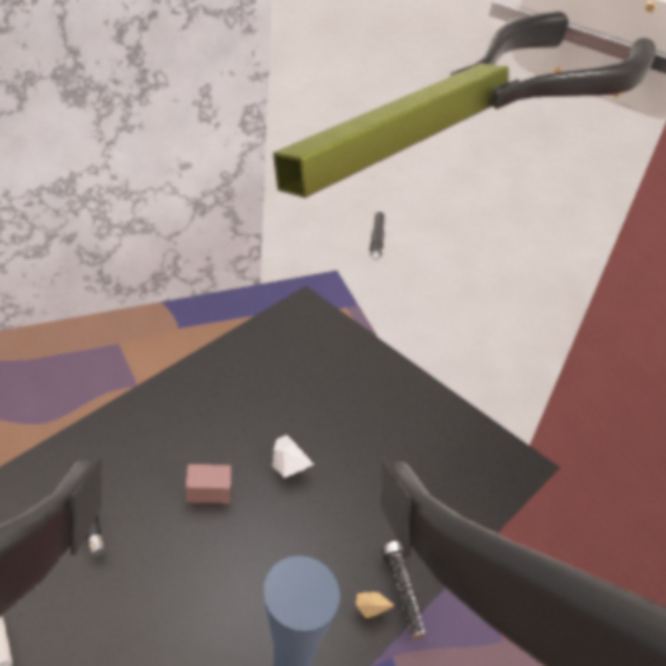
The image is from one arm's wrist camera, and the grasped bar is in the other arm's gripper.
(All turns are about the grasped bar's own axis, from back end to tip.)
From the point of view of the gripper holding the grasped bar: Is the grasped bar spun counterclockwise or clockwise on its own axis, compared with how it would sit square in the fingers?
Clockwise

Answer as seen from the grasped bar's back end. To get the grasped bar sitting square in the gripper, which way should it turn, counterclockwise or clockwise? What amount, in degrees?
15° counterclockwise

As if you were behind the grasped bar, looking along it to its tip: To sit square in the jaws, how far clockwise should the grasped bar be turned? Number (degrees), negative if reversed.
-15

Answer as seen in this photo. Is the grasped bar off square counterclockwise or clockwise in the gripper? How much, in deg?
15° counterclockwise
